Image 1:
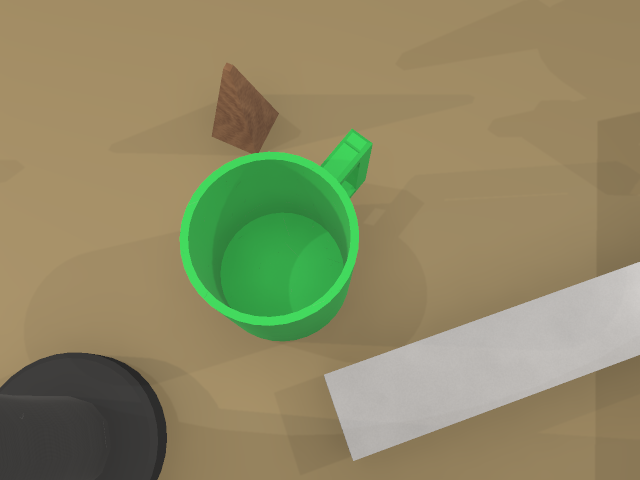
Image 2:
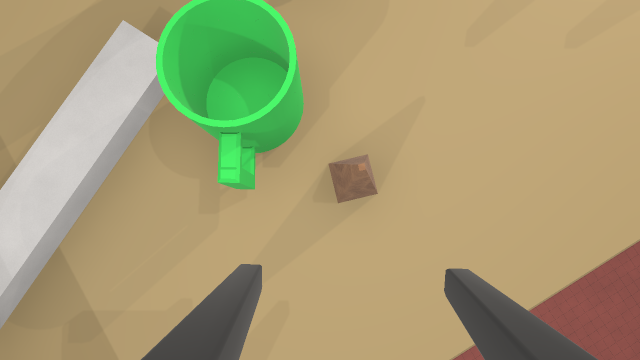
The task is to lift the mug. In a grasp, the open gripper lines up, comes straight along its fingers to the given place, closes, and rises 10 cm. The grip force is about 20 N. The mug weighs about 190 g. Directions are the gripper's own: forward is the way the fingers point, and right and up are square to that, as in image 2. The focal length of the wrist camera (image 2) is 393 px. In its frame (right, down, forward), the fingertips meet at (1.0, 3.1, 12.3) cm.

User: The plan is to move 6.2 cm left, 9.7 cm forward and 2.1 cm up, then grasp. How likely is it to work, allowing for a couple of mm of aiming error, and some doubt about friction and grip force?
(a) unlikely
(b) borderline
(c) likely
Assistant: b
